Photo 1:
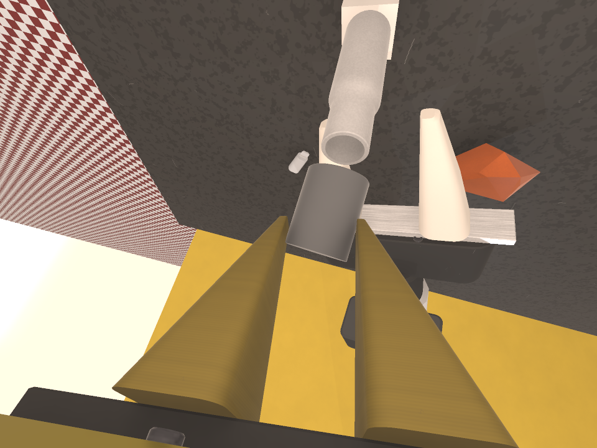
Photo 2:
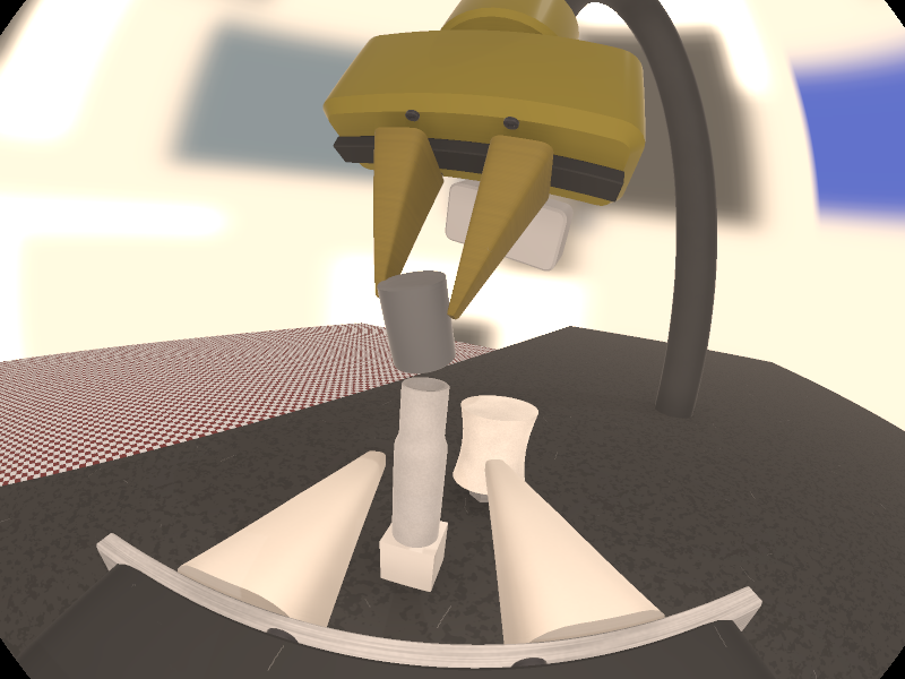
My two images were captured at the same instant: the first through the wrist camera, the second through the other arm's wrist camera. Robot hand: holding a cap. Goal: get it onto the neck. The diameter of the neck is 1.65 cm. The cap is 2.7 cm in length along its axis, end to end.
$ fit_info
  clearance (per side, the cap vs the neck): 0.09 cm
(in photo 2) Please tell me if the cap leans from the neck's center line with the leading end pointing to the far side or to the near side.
far side

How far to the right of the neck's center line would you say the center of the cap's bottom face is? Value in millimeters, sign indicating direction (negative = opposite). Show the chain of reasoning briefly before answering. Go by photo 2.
Leading end at x=424, y=357, neck at x=425, y=383
Gap along the axis ≈ 9.7 mm
Pushed straight on, it lands at x=422, y=385
Its miss has a component of 3.5 px left
Scale that way ≈ 2.93 px/mm
Offset = 3.5 / 2.93 = 1.2 mm
Final answer: -1.2

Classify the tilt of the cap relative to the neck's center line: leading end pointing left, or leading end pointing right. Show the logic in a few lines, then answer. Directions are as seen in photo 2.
Leading end at x=424, y=357
20 mm back along its center line: x=414, y=300
If it were straight, that would be at x=429, y=297
The difference has a component of 14.2 px left
At about 3.16 px/mm, that's 14.2 / 3.16 = 4.5 mm
Its back end leans asin(4.5 / 20) = 13° that way, so its leading end points right
Final answer: right

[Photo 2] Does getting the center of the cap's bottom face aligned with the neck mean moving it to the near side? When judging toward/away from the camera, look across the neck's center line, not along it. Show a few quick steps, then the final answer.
Photo 2: leading end at x=424, y=357, neck at x=425, y=383
Photo 1: leading end at x=338, y=176, neck at x=344, y=149
Let g be the gap along the axis, d the offset away from photo 2's camera, and s the offset to the right in photo 2
s ≈ -1.2 mm
In photo 2 it looks 8.7 mm out along the axis: 0.95 g + 0.3 d = 8.7
In photo 1 it looks 8.7 mm out along the axis: 0.74 g - 0.61 d - 0.28 s = 8.7
Solving: g = 9.8 mm, d = -1.9 mm
Final answer: no
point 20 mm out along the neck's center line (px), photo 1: x=334, y=198
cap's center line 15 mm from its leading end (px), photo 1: x=325, y=218
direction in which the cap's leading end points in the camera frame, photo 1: [0.30, -0.95, 0.09]
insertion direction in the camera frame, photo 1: [0.23, -0.88, 0.43]
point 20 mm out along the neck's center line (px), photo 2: x=430, y=326
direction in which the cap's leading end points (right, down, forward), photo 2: [0.11, 0.90, 0.42]
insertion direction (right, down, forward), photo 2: [-0.10, 0.98, 0.16]
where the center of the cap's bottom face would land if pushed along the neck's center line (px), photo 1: x=342, y=154
